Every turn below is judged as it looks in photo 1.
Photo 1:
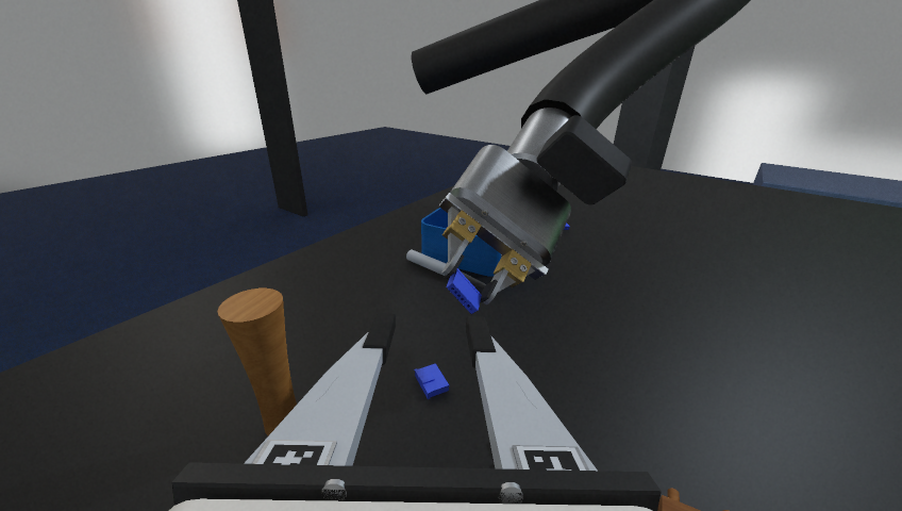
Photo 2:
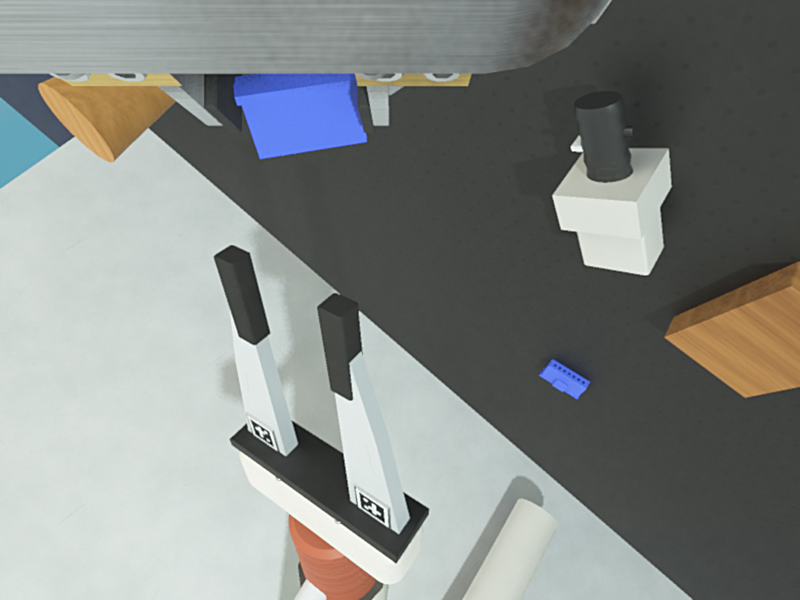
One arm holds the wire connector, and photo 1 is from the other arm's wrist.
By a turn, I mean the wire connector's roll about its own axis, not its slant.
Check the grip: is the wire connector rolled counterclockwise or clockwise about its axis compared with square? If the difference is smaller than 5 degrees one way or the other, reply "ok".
Clockwise
